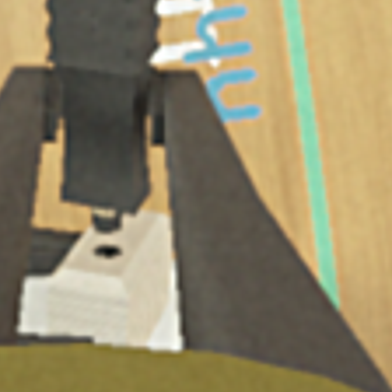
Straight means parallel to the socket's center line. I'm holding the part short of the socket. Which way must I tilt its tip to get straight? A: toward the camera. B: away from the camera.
A
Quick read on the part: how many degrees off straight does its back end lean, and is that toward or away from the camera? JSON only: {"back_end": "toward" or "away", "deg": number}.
{"back_end": "toward", "deg": 6}
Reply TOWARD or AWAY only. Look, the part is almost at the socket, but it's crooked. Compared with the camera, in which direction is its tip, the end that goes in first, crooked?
AWAY
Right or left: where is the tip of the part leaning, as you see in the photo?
right
